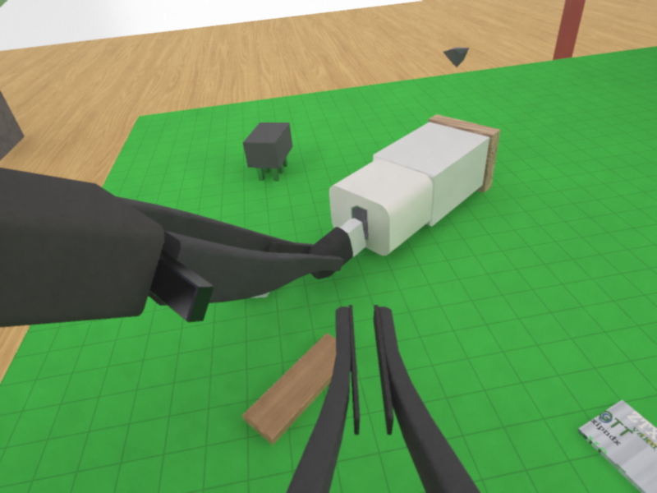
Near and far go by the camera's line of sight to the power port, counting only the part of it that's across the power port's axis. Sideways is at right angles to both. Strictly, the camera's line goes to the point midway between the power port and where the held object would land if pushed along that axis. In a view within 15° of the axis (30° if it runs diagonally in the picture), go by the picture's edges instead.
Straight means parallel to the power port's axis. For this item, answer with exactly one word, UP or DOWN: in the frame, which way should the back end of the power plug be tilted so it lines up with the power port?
UP

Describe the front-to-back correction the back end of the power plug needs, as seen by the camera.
Leaning toward the camera

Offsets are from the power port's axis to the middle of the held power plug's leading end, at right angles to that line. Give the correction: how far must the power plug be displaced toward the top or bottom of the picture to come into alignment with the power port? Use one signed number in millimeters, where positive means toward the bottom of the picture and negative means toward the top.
-4 mm

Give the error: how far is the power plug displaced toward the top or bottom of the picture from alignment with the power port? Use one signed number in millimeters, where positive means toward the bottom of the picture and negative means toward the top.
+4 mm

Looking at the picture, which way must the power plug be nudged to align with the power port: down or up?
Up
